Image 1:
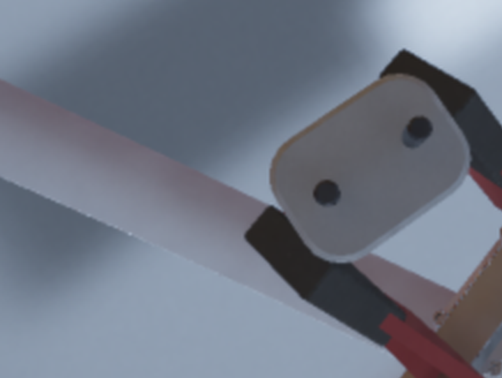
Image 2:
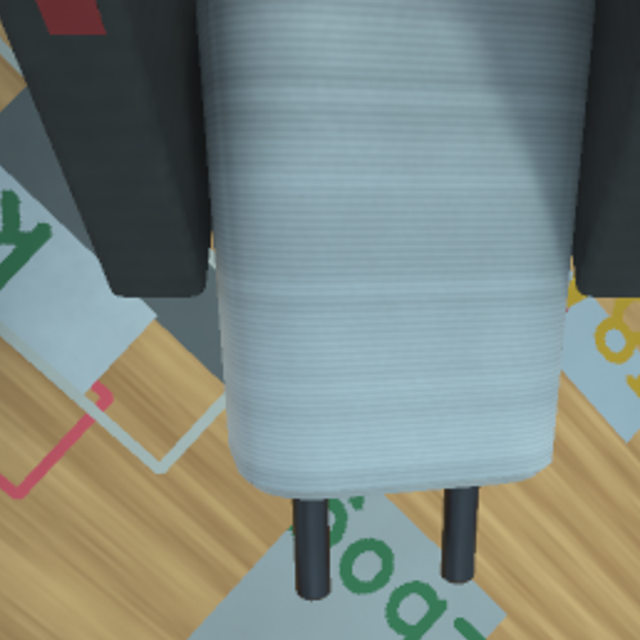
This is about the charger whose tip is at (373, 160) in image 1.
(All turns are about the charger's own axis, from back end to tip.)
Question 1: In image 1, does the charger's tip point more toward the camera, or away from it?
toward

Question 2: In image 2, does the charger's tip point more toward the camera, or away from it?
away

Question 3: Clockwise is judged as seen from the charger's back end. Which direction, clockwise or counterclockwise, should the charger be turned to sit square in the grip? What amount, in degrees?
clockwise, 16°
